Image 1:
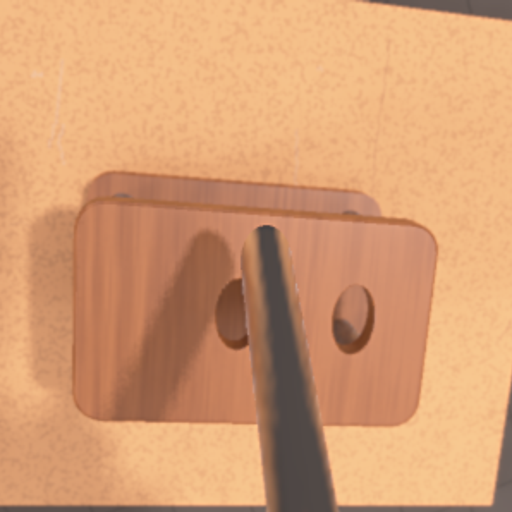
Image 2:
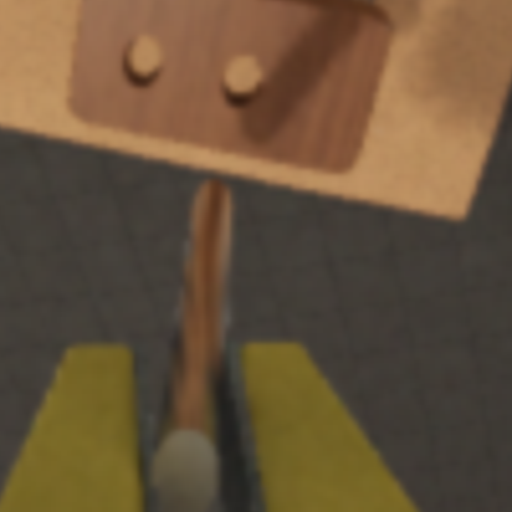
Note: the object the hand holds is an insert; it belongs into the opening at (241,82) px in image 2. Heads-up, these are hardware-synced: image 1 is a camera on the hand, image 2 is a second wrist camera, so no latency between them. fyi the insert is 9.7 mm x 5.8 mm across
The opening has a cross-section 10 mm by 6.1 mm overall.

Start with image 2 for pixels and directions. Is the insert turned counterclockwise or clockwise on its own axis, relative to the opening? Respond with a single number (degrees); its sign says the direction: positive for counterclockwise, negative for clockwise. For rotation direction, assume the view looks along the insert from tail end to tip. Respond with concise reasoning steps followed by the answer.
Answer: Across its tip, its midline runs from (193, 208) to (231, 211)
Matched to the opening, that would run from (193, 206) to (231, 213)
So it's rolled about 6° counterclockwise
=> 6
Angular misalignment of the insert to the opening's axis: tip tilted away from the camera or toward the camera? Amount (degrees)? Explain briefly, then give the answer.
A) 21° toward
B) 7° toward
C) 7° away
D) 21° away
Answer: If it were straight, the insert would be seen about 37° from end-on
It's seen about 16° from end-on
Its tail end leans 37 - 16 = 21° toward the camera, so its tip points away from the camera
=> D
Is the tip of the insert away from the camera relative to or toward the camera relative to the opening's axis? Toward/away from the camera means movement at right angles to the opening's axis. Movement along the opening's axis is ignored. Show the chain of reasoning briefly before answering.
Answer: Image 2: tip at (212, 210), opening at (241, 82)
Image 1: tip at (266, 262), opening at (238, 314)
Let g be the gap along the axis, d the offset away from image 2's camera, and s the offset to the right in image 2
s ≈ -1.0 mm
In image 2 it looks 19.7 mm out along the axis: 0.51 g + 0.86 d = 19.7
In image 1 it looks -4.4 mm out along the axis: 0.26 g - 0.89 d - 0.37 s = -4.4
Solving: g = 19.8 mm, d = 11.2 mm
=> away
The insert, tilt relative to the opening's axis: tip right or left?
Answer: left
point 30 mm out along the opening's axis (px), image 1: (264, 381)
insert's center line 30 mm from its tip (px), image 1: (291, 438)
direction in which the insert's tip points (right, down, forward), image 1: [-0.16, -0.63, 0.76]
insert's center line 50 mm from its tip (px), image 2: (200, 330)
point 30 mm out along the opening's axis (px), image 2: (222, 190)
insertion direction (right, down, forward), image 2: [0.21, -0.45, 0.87]
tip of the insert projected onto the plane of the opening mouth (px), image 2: (225, 138)
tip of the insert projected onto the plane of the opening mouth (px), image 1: (247, 234)
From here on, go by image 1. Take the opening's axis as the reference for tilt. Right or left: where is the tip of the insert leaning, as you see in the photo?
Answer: right
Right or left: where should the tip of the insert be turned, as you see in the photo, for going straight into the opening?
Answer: left
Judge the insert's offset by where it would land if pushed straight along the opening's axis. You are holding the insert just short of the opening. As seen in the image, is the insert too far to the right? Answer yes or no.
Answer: Yes
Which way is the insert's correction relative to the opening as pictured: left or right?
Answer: Left
